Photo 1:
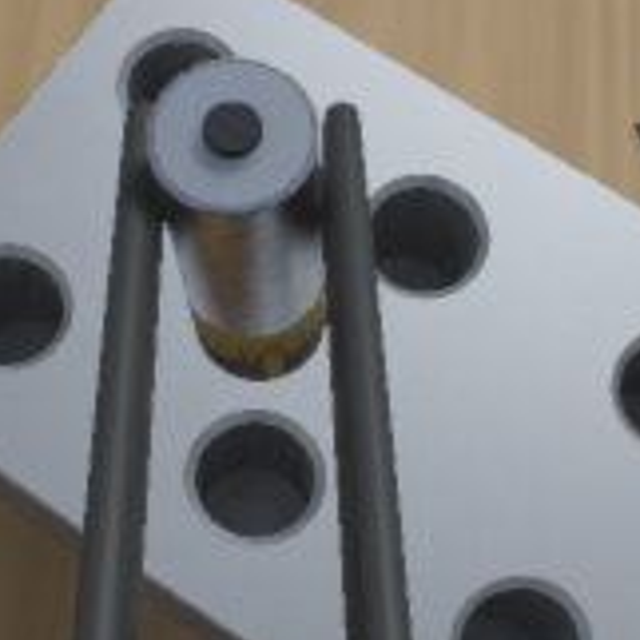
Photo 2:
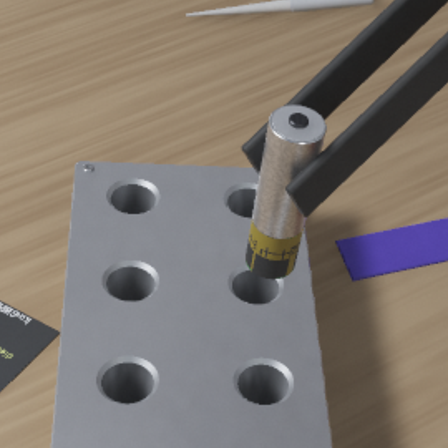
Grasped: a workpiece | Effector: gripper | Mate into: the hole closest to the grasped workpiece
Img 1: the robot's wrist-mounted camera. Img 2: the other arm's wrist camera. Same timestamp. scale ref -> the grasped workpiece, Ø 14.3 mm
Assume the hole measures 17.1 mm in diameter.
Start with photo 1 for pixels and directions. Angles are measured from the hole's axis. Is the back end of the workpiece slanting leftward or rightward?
It slants leftward.
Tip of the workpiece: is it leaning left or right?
Right.
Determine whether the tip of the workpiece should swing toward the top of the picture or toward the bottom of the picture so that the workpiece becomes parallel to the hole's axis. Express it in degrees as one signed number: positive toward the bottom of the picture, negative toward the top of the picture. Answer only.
0
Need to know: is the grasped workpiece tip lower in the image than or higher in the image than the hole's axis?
higher
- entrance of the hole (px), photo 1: (255, 477)
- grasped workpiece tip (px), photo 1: (260, 319)
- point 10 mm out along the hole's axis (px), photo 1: (255, 461)
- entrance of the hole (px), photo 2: (263, 381)
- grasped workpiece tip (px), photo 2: (270, 261)
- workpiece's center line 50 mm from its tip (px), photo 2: (298, 122)
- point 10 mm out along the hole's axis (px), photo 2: (266, 362)
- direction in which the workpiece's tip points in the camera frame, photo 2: [-0.14, 0.59, 0.79]
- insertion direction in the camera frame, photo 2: [-0.11, 0.63, 0.77]
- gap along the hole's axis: 58 mm
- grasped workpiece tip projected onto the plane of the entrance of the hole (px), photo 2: (251, 387)
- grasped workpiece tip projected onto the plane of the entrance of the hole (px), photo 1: (256, 444)
